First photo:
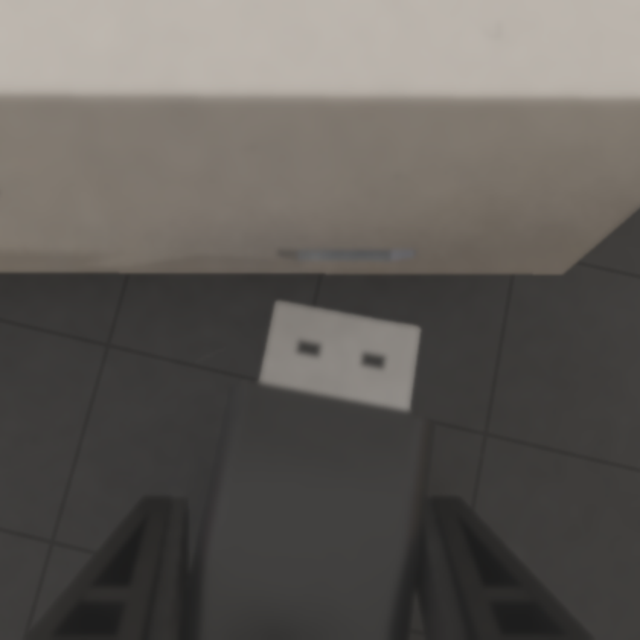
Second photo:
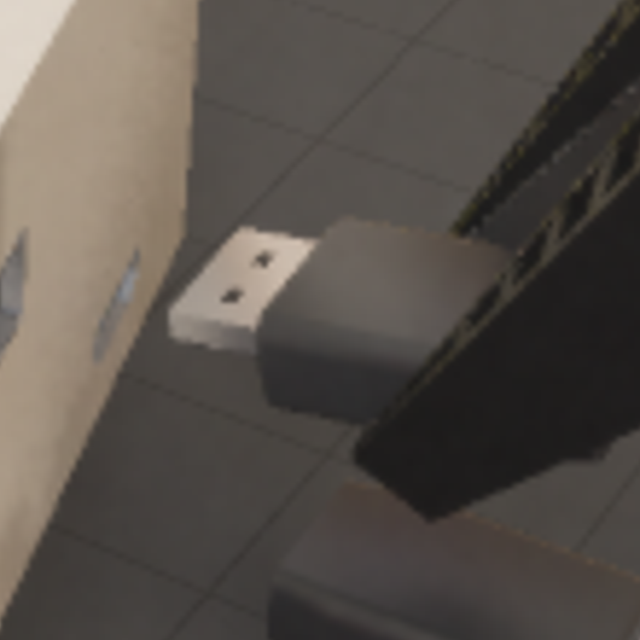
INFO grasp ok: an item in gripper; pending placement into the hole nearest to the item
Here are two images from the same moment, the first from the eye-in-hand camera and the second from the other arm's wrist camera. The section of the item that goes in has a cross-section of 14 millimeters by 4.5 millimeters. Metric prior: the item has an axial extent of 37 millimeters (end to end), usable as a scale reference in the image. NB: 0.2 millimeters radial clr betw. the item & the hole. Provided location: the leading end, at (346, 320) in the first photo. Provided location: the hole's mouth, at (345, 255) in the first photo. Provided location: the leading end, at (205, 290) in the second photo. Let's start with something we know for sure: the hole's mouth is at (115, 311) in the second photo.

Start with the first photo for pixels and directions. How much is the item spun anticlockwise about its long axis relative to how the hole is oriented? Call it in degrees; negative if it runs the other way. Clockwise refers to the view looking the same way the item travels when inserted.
0
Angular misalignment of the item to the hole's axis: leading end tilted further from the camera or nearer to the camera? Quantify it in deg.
Further, 11 degrees
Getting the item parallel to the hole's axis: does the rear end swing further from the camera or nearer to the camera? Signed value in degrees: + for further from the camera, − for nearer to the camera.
+11
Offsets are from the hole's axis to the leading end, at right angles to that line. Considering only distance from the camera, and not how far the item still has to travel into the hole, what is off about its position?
It is too close to the camera
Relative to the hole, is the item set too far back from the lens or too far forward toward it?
Too far forward toward the lens, 4.7 mm.
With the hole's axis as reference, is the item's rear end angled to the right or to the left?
Left
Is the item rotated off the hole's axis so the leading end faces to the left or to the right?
Right
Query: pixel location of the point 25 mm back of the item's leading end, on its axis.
(301, 586)
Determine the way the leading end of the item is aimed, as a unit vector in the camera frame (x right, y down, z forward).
[0.18, -0.87, 0.46]
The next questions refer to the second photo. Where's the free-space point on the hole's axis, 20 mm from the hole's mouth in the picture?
(344, 364)
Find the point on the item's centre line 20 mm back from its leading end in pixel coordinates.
(427, 334)
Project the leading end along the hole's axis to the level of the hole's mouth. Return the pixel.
(117, 270)
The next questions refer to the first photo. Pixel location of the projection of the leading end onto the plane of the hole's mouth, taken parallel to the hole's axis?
(345, 244)
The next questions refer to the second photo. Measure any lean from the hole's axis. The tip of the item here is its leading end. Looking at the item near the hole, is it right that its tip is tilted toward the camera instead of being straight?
No
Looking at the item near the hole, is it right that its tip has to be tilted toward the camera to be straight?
Yes
